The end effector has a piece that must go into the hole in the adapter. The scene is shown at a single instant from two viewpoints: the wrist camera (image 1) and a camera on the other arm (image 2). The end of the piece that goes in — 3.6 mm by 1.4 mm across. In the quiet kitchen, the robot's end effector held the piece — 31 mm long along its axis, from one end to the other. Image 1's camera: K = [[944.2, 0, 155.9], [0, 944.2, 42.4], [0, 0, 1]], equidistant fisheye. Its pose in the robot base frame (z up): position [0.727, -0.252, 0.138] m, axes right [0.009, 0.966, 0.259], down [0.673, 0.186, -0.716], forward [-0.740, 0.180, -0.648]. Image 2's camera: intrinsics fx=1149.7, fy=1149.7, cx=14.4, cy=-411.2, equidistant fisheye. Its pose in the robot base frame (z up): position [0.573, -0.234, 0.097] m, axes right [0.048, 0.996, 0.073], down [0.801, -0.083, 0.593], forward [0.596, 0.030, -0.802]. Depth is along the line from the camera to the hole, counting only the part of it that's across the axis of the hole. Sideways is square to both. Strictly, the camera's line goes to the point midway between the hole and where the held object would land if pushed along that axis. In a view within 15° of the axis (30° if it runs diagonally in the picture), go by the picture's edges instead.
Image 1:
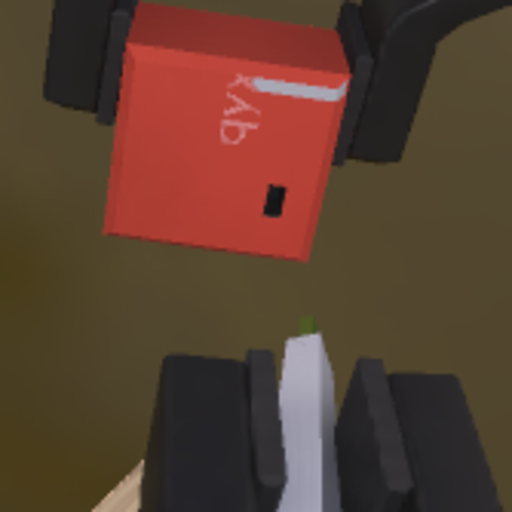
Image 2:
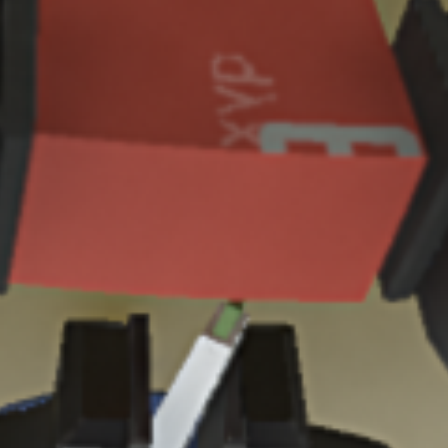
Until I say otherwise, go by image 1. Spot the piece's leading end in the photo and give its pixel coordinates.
(311, 330)
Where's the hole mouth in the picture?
(274, 201)
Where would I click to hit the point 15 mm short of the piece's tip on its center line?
(308, 431)
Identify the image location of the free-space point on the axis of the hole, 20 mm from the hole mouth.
(281, 303)
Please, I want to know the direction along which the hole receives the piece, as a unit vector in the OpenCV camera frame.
[0.07, -0.35, 0.93]
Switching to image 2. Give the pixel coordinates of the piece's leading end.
(240, 296)
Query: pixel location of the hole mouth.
(257, 159)
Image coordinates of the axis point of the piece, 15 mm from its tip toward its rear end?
(194, 385)
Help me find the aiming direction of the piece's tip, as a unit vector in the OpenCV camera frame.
[0.19, -0.95, -0.26]
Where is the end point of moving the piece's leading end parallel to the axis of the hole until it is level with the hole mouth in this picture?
(294, 142)
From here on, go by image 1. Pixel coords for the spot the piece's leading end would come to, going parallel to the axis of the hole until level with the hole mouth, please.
(299, 222)
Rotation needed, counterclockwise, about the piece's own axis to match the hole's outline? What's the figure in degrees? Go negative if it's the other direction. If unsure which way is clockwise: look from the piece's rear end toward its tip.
-27
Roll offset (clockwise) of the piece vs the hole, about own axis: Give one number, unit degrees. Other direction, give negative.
-27
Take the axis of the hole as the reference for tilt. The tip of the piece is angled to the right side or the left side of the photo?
It is angled to the right side.
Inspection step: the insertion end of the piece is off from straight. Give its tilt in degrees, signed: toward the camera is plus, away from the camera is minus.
-3°
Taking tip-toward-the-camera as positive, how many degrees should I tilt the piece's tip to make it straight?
3 degrees
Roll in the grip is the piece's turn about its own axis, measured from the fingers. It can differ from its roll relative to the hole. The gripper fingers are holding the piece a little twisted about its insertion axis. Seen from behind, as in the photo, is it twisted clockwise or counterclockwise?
Counterclockwise
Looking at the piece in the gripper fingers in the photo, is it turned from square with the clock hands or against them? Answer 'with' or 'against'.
against
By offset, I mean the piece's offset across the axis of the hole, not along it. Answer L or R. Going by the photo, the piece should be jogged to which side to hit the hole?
L
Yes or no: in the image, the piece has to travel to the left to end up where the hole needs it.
Yes
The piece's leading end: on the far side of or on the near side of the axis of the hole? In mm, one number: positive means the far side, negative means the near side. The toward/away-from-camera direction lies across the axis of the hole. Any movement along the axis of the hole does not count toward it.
3.1
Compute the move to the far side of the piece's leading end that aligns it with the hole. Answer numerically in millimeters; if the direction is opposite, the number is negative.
-3.1
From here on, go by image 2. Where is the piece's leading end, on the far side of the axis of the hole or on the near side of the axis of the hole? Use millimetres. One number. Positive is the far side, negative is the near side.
3.3
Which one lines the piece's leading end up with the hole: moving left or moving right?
left
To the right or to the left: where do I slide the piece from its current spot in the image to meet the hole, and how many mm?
To the left, 2.4 mm
